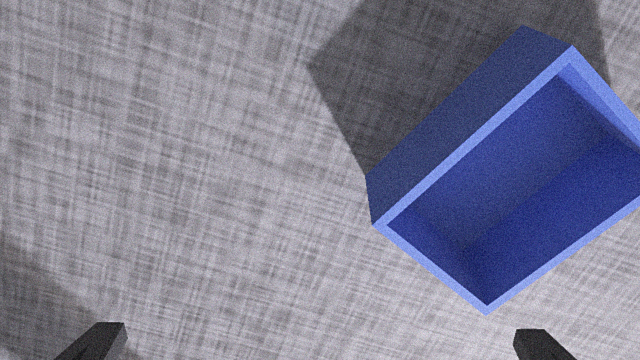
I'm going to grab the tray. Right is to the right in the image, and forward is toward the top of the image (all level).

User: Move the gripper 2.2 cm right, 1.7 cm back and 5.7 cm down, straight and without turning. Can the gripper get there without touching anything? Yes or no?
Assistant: Yes

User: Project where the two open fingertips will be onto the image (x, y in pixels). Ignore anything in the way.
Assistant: (267, 244) and (511, 247)

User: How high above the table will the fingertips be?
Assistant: 7.0 cm

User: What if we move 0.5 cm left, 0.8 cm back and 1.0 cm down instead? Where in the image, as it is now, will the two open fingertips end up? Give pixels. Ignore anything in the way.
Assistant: (127, 324) and (469, 329)

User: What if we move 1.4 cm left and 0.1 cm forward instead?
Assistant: (58, 327) and (444, 333)

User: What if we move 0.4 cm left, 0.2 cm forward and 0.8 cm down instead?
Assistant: (121, 297) and (485, 303)

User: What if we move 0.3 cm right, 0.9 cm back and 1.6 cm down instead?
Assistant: (168, 311) and (494, 316)

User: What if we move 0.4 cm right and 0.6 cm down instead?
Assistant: (154, 311) and (523, 317)

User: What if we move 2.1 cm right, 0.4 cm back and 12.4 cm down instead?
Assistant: (283, 135) and (463, 136)

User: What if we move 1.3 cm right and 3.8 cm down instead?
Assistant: (225, 232) and (514, 236)

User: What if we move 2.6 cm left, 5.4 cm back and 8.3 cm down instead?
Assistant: (166, 279) and (358, 282)
